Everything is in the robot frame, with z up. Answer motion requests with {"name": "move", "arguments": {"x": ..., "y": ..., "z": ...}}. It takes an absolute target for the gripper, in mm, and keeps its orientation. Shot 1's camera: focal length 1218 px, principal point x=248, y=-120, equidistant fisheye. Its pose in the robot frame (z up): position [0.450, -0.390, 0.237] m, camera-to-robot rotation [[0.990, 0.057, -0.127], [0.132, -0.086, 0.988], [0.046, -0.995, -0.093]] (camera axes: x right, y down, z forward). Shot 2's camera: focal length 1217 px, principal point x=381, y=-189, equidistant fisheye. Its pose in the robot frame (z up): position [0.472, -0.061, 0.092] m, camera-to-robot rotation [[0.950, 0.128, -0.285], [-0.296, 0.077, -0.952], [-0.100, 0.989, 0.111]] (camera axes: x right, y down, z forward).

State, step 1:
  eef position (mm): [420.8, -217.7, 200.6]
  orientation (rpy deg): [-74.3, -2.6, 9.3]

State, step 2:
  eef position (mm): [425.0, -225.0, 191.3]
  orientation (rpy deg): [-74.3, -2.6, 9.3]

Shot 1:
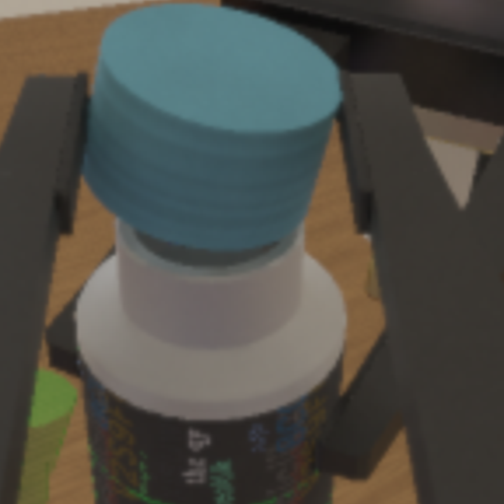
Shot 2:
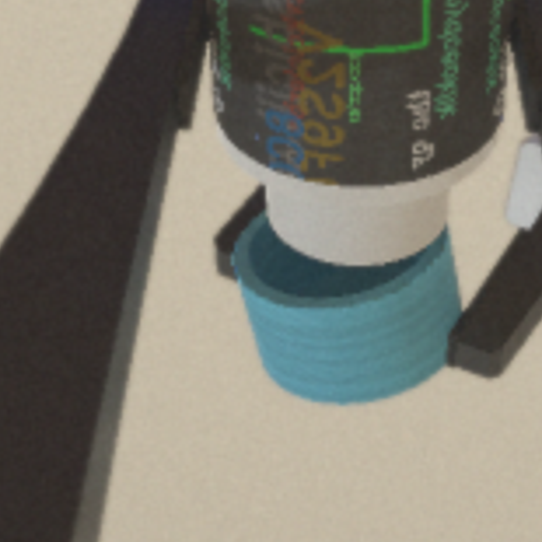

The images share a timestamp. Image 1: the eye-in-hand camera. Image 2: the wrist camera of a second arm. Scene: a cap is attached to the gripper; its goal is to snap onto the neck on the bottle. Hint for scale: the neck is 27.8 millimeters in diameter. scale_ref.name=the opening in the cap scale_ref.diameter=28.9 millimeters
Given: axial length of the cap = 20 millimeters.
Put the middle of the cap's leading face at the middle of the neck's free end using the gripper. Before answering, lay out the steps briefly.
Now at [425.0, -225.0, 191.3]
Move by [2.3, -0.4, -6.1]
x: 425.0 + 2.3 = 427.3
y: -225.0 - 0.4 = -225.4
z: 191.3 - 6.1 = 185.2
Answer: {"name": "move", "arguments": {"x": 427.3, "y": -225.4, "z": 185.2}}

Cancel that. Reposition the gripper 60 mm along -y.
{"name": "move", "arguments": {"x": 425.0, "y": -285.0, "z": 191.3}}

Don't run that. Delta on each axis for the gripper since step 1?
[4.2, -7.3, -9.3]
